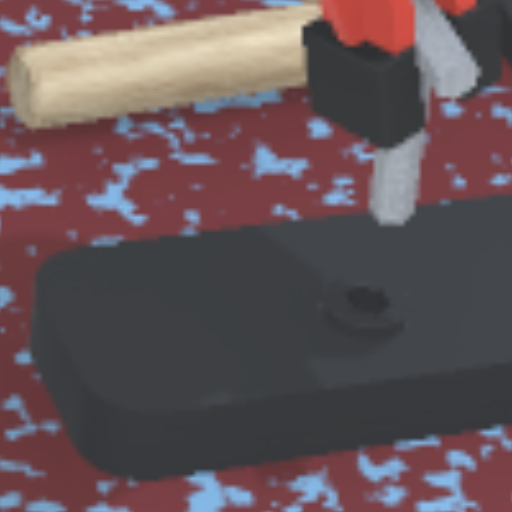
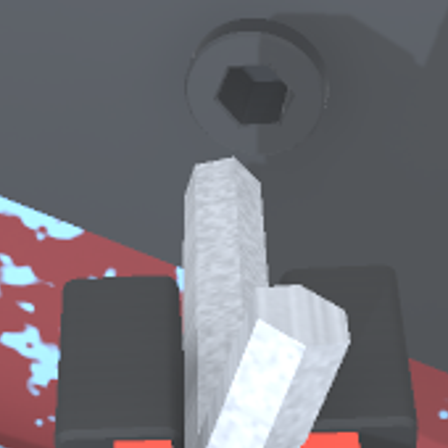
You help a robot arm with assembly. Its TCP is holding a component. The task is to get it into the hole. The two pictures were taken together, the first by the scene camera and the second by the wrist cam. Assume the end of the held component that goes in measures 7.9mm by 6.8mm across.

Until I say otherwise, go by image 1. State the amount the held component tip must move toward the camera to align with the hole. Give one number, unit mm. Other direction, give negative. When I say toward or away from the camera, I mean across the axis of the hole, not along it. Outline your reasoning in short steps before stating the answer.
Image 1: tip at (391, 210), hole at (367, 298)
Image 2: tip at (221, 188), hole at (253, 96)
Let g be the gap along the axis, d the offset away from image 1's camera, and s the offset to the right in image 1
s ≈ 1.5 mm
In image 1 it looks 15.8 mm out along the axis: 0.81 g + 0.58 d = 15.8
In image 2 it looks -0.4 mm across the axis (right is positive): -0.58 d - 0.82 s = -0.4
Solving: g = 20.5 mm, d = -1.4 mm
Final answer: -1.4
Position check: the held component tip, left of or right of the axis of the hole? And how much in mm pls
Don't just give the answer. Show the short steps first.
Tip at (391, 210), hole at (367, 298)
Gap along the axis ≈ 20.4 mm
Pushed straight in, it lands at (374, 304)
Its miss has a component of 8.4 px right
Scale that way ≈ 5.63 px/mm
Offset = 8.4 / 5.63 = 1.5 mm
Final answer: right, 1.5 mm
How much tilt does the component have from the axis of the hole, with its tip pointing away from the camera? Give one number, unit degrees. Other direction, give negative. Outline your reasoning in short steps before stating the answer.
Tip at (391, 210)
30 mm back along its center line: (406, 87)
If it were straight, that would be at (417, 64)
The difference has a component of 20.6 px toward the camera
At about 3.09 px/mm, that's 20.6 / 3.09 = 6.7 mm
Its back end leans asin(6.7 / 30) = 13° that way, so its tip points away from the camera
Final answer: 13
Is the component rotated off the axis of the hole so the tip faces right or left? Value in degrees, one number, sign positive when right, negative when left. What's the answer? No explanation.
2
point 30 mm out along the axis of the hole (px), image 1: (391, 159)
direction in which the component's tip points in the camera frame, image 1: [-0.02, 0.68, 0.73]
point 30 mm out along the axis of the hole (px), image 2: (204, 261)
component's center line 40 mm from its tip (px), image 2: (231, 432)
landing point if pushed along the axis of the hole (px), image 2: (254, 81)
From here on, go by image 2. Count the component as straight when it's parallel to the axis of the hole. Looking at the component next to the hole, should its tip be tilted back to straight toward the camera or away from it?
Its tip should be tilted back toward the camera.
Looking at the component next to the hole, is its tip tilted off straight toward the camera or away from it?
Its tip is tilted off away from the camera.
